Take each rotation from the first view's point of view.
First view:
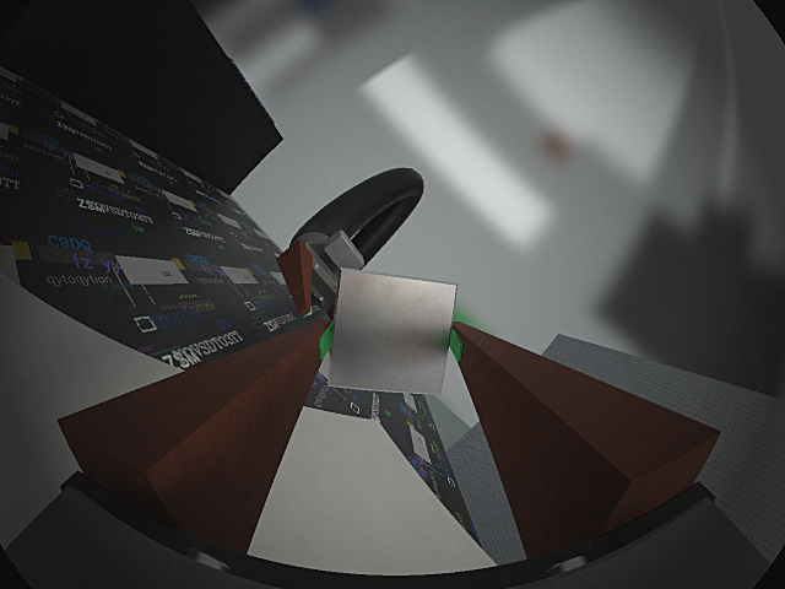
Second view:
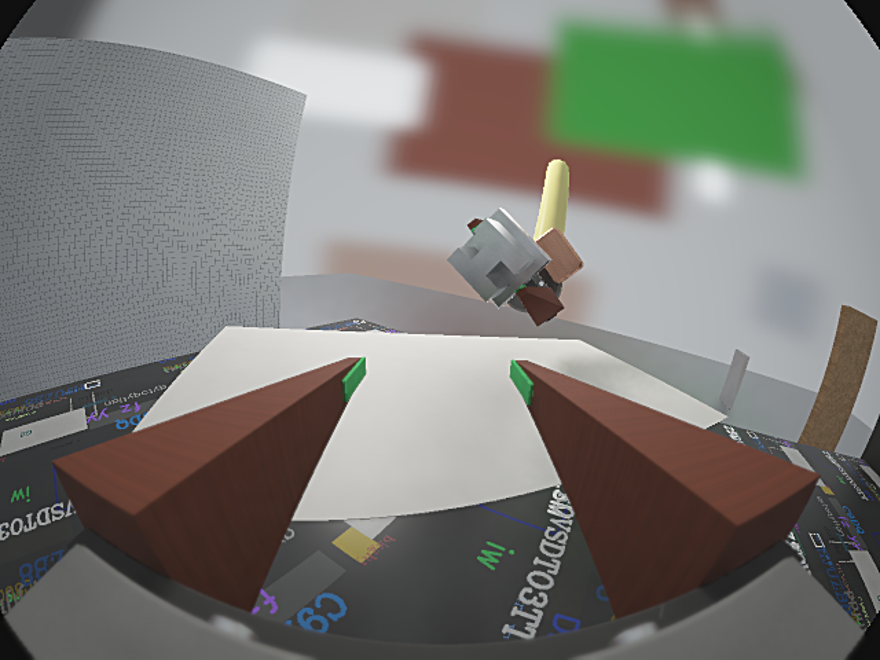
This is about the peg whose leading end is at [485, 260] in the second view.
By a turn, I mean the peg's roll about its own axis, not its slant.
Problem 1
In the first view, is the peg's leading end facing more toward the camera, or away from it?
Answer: Away
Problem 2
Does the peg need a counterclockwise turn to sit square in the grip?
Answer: Yes
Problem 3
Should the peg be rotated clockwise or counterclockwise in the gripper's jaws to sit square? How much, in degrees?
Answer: Counterclockwise, 6 deg
